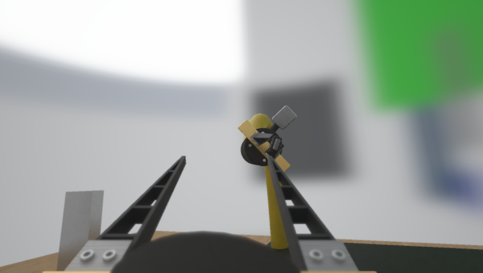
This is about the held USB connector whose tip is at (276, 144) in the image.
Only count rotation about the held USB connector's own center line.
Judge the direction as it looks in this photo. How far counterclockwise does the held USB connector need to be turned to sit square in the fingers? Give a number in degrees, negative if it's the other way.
-27.6
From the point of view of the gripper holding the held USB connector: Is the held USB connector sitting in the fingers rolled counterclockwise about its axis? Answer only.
No
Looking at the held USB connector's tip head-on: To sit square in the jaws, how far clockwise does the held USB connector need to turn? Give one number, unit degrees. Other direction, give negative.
27.6
